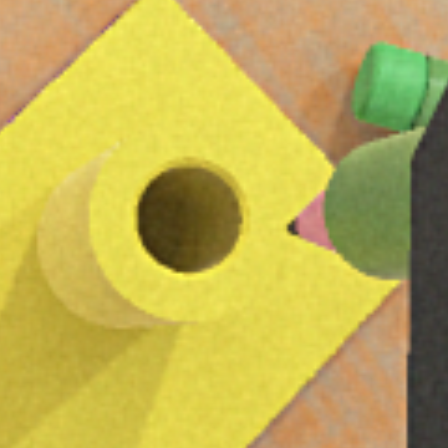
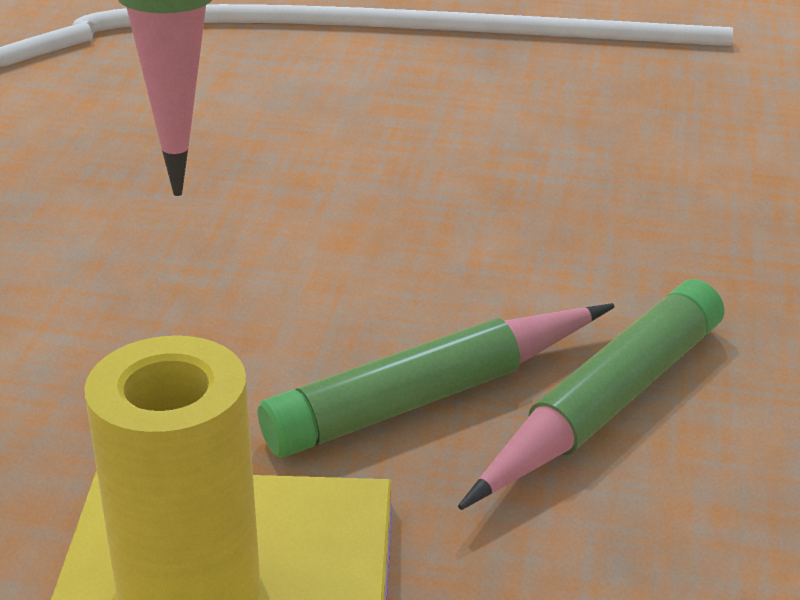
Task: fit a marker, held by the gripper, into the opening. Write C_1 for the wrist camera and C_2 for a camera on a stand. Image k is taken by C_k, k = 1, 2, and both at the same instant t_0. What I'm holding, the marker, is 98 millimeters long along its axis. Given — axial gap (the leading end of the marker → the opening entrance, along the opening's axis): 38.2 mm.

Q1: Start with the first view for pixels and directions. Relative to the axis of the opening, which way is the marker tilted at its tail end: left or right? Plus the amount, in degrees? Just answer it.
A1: 2 degrees right

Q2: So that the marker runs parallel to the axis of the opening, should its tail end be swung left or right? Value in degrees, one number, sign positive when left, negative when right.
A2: 2

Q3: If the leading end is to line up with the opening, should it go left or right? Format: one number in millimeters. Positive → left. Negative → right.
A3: 3.9

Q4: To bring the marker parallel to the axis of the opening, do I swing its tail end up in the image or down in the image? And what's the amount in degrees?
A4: 1 degree up

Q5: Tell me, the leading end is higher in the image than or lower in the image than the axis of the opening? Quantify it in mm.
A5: 3.8 mm lower

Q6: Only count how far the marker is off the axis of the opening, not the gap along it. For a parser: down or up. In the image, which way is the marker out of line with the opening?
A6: down
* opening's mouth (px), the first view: (190, 218)
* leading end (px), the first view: (291, 227)
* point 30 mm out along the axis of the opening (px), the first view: (243, 200)
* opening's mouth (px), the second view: (165, 381)
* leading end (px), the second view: (177, 194)
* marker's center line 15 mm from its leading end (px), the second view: (172, 109)
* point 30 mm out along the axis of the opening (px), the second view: (149, 236)
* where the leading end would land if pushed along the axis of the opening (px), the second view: (196, 382)
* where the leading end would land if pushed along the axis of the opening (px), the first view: (217, 246)
